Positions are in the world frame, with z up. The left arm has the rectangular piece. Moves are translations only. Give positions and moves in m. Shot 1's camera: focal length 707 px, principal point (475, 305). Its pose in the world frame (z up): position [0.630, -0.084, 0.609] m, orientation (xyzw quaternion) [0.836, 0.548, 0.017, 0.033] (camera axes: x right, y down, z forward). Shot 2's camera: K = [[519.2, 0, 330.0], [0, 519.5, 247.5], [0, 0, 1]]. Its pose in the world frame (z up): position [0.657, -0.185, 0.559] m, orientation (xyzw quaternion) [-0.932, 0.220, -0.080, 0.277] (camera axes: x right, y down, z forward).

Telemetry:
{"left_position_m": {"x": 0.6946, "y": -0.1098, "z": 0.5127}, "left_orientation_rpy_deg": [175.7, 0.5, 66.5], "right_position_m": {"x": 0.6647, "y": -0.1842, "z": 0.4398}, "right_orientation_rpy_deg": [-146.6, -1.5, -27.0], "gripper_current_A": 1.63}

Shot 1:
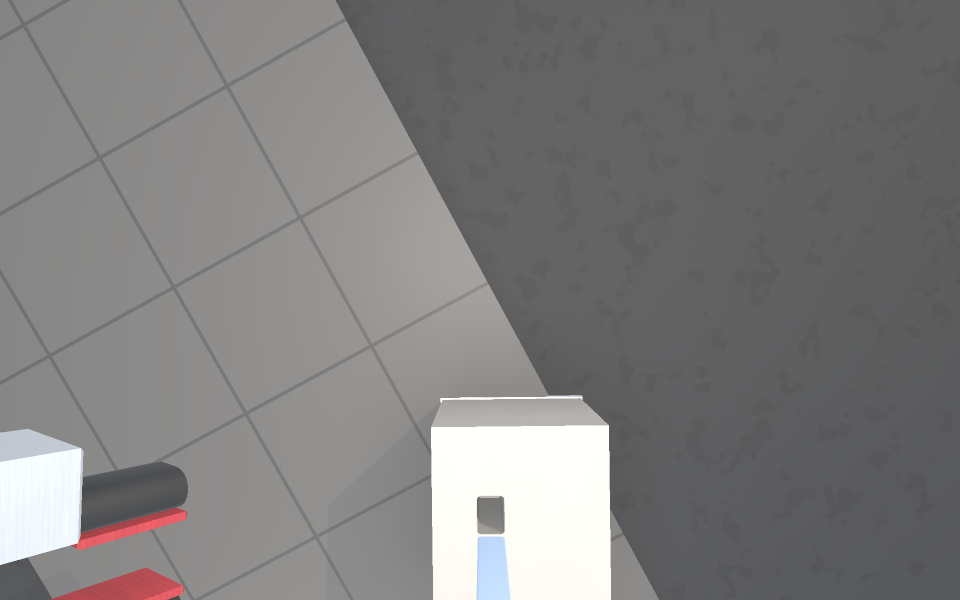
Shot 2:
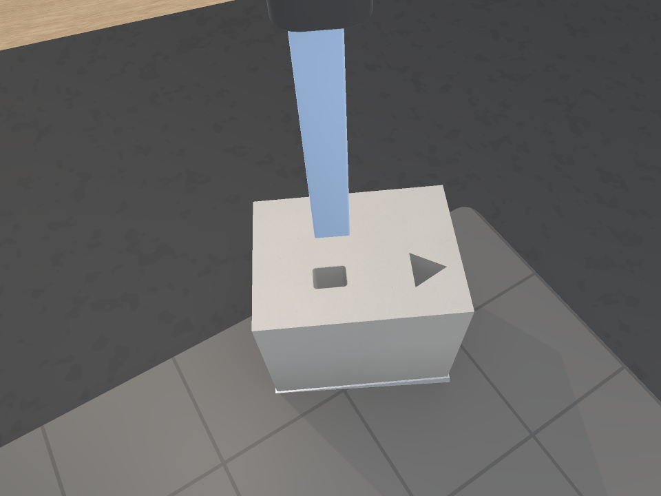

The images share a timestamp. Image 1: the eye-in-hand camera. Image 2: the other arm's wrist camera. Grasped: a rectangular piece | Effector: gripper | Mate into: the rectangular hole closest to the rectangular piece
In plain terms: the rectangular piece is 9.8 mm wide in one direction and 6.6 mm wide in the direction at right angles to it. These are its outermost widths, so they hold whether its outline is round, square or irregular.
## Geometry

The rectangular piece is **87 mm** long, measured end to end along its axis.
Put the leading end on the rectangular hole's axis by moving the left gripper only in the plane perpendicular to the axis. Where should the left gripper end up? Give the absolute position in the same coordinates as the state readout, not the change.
{"x": 0.6930, "y": -0.1089, "z": 0.5126}

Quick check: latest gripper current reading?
1.63 A
